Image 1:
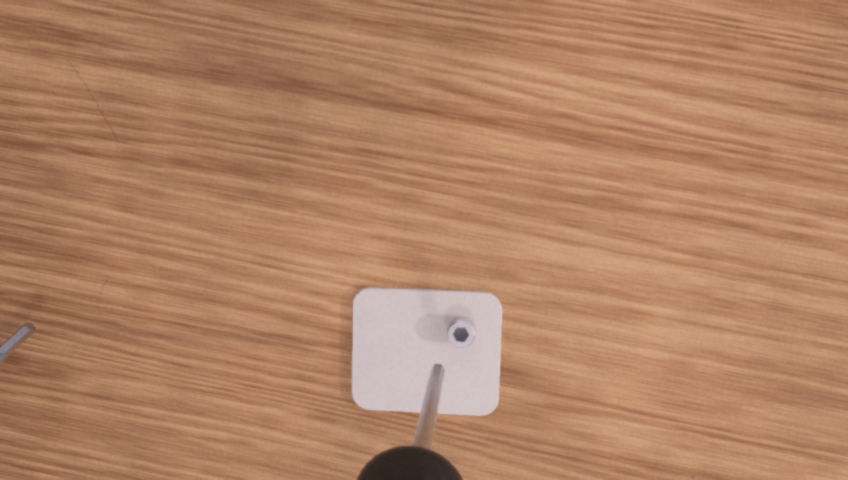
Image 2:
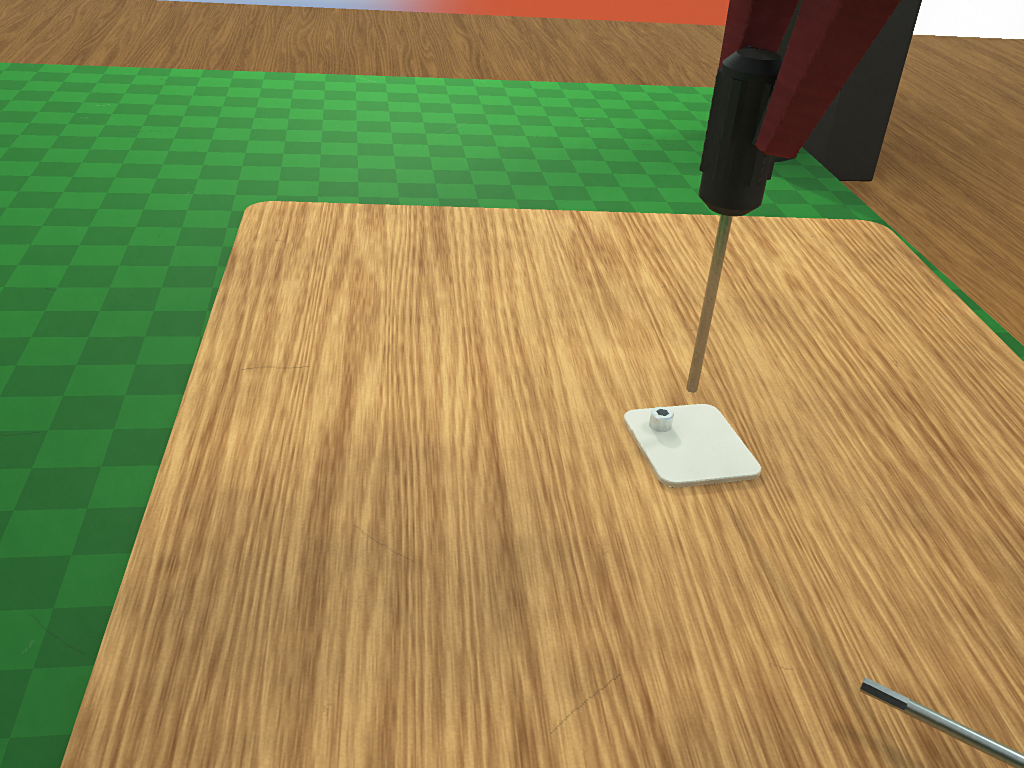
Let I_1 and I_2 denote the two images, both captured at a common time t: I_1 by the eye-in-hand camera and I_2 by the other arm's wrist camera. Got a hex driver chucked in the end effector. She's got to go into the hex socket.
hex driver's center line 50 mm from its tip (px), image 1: [418, 463]
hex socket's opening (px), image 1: [460, 334]
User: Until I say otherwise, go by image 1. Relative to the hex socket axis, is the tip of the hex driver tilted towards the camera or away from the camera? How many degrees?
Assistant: 0 deg
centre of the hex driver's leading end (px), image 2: [691, 390]
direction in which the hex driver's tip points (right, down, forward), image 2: [-0.07, 0.84, 0.53]
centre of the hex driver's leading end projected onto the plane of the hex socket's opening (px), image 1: [440, 356]
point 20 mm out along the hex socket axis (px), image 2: [672, 357]
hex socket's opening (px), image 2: [662, 412]
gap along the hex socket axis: 10.8 mm
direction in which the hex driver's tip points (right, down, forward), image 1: [0.09, -0.13, 0.99]
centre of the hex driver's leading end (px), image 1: [438, 369]
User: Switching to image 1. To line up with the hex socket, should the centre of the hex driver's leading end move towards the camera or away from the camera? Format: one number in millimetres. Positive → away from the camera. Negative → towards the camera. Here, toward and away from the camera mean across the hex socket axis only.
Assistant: -6.4
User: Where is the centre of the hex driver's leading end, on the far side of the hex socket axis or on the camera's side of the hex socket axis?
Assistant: far side
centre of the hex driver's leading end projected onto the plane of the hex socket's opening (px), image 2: [685, 419]
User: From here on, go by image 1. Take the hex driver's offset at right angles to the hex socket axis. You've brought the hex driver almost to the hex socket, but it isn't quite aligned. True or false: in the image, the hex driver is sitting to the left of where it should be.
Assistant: True
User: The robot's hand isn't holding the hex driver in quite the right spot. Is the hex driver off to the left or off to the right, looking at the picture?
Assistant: It's off to the left.
